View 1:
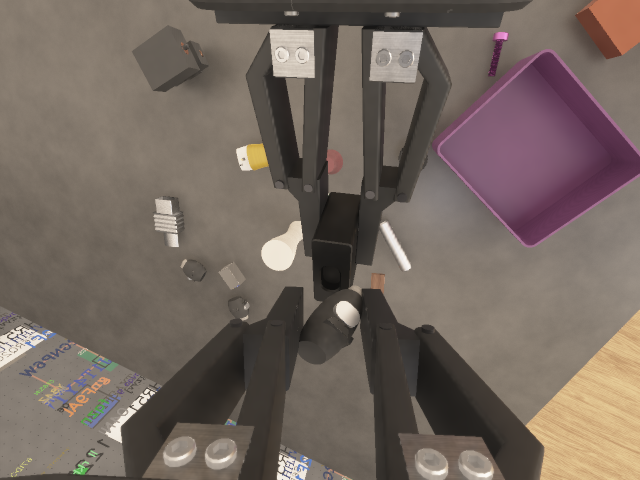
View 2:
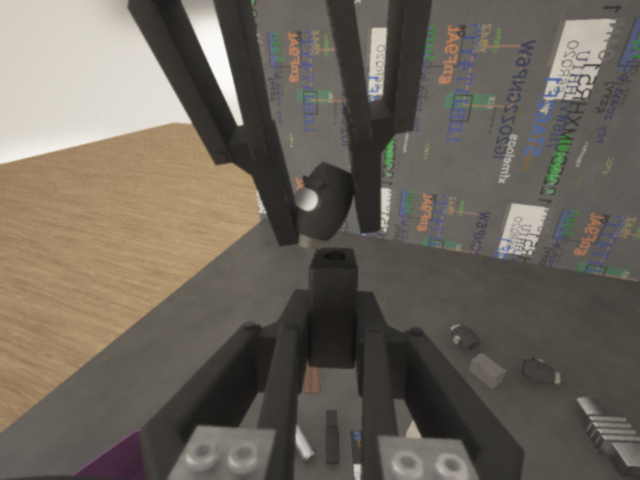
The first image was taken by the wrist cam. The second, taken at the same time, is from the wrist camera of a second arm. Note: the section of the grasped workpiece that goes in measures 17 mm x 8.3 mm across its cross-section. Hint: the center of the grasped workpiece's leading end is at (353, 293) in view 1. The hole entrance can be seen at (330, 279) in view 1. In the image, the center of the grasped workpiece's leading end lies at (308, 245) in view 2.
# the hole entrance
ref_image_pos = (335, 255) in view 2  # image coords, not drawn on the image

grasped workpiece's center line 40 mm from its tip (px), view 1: (311, 352)
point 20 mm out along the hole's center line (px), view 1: (321, 309)
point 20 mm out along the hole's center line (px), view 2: (336, 214)
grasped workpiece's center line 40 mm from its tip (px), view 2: (338, 170)
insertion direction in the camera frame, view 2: [-0.01, 0.99, 0.16]
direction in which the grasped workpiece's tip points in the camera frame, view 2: [-0.36, 0.92, 0.16]
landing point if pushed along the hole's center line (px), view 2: (308, 252)
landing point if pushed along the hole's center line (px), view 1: (354, 289)

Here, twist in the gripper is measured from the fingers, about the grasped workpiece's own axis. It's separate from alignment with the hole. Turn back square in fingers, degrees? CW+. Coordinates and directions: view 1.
-29.4°

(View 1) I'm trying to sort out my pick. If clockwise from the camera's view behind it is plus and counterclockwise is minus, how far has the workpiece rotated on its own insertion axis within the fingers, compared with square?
29.4°

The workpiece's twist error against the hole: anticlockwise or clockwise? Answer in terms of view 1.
The twist error is clockwise.

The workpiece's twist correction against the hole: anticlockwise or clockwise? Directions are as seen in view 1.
The twist correction is anticlockwise.

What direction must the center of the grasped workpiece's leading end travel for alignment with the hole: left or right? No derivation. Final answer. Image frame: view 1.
left

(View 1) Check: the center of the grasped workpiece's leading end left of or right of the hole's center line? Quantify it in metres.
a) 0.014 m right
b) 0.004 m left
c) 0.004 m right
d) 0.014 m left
a

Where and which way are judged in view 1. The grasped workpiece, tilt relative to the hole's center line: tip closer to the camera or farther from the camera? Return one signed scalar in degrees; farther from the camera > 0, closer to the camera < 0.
-3.4

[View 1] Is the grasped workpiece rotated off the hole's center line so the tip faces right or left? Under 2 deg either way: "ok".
right

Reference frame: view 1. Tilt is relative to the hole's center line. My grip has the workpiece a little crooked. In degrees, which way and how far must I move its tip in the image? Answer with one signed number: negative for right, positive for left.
20.1°

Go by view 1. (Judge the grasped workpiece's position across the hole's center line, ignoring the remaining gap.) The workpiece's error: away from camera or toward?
Away from the camera.
